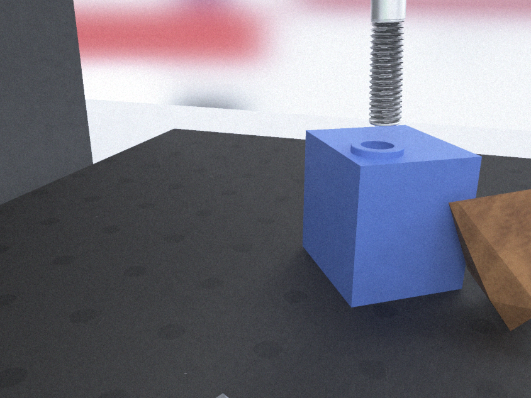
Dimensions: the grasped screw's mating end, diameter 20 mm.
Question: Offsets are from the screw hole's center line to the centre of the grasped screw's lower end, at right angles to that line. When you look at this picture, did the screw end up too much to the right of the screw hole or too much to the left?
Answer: right
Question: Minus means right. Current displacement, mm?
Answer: -4 mm
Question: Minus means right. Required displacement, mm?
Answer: 4 mm
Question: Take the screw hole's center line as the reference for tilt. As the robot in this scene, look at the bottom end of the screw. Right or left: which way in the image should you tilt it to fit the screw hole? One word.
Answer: left
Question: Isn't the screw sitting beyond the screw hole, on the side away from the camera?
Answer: No
